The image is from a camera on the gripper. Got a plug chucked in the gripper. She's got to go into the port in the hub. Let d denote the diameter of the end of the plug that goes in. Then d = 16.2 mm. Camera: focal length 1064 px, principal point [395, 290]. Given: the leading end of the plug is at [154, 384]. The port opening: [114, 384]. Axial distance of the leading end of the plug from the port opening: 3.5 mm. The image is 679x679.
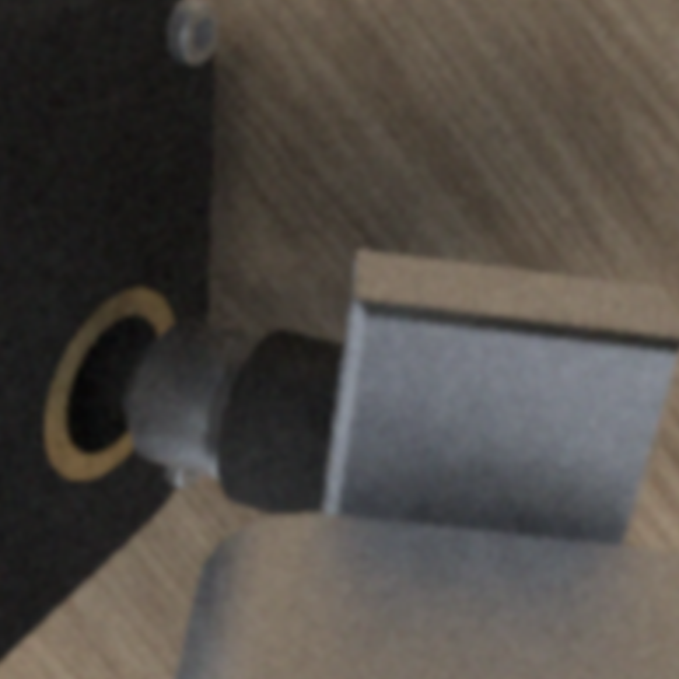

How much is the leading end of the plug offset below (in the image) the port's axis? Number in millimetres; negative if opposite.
-2
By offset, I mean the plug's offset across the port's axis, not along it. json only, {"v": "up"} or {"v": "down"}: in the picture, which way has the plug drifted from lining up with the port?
{"v": "up"}
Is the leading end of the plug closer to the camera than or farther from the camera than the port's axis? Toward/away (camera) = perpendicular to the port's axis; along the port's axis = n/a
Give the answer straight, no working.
farther
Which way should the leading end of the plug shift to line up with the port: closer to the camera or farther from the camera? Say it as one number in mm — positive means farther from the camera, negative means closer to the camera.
-2
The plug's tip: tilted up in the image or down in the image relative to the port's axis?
down
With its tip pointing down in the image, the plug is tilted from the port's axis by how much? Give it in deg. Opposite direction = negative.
4.9
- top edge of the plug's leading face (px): [170, 337]
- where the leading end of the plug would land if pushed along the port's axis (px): [129, 374]
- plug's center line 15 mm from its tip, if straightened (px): [268, 429]
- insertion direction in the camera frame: [-0.90, -0.30, 0.33]
